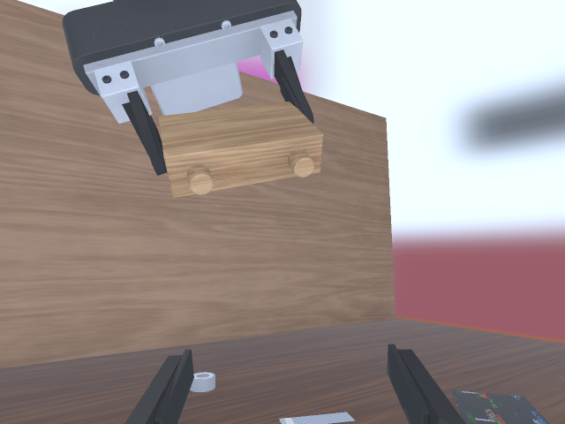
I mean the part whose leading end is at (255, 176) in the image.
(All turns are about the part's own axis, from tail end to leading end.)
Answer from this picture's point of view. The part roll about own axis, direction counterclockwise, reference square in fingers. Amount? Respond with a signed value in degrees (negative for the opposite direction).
-10
